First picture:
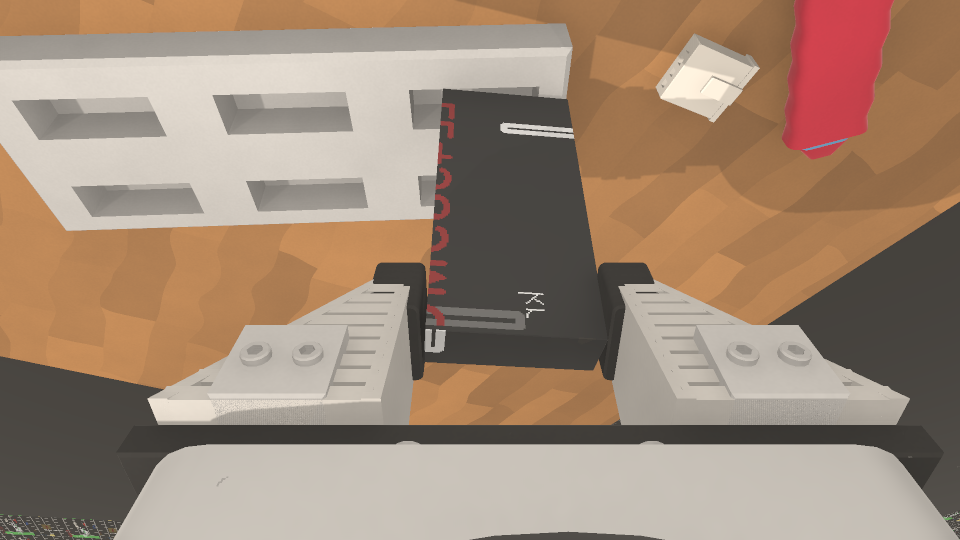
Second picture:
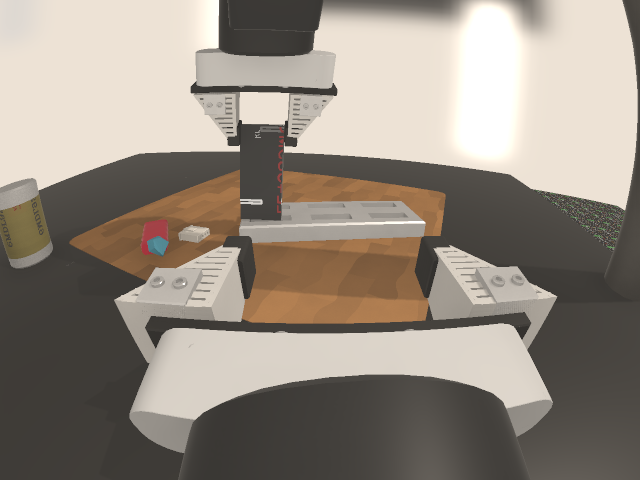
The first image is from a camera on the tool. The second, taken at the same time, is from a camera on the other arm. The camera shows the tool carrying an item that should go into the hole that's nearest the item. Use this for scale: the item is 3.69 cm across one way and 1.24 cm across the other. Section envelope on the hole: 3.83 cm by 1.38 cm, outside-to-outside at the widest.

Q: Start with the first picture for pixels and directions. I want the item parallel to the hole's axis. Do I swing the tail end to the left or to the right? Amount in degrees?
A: 3° right
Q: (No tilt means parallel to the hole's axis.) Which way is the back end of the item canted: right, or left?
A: It's canted left.
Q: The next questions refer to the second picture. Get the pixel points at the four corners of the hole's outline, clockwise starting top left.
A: (250, 216), (290, 215), (291, 220), (249, 221)
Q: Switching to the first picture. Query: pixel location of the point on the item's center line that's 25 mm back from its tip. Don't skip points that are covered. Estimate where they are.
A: (505, 164)
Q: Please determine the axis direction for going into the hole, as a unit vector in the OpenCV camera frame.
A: [-0.05, -0.75, 0.66]
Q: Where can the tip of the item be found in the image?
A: (503, 111)
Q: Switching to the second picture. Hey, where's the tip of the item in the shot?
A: (261, 217)
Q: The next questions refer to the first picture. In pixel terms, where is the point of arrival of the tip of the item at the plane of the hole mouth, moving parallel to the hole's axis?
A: (502, 109)
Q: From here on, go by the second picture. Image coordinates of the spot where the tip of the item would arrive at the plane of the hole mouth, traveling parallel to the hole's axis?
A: (261, 218)
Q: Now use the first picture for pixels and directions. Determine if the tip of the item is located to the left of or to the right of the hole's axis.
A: right
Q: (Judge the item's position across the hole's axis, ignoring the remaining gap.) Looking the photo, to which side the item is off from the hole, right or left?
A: Right
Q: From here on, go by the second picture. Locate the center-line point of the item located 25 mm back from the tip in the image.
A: (261, 191)
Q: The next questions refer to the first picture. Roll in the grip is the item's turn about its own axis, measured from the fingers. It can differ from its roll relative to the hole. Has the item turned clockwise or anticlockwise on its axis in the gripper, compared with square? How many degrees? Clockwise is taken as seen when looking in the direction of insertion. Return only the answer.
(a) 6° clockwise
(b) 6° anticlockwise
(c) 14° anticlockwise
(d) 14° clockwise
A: a
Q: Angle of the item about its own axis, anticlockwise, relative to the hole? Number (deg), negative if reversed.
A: -6
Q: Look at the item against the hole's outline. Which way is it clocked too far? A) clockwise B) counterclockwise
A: A
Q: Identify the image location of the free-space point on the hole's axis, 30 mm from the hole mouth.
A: (479, 172)
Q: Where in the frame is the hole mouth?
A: (474, 108)
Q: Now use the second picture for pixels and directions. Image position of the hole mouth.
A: (270, 218)
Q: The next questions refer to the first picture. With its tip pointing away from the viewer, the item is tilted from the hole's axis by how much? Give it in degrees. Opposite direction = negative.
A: -1
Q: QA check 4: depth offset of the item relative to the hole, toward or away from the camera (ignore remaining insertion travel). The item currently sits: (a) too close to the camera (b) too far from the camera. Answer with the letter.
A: b
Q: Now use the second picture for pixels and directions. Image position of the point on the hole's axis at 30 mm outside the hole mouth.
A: (269, 187)
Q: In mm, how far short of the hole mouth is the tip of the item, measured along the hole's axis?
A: 1.1 mm
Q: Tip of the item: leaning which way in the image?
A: Left
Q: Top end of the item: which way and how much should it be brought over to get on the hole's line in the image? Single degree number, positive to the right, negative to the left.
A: -3°
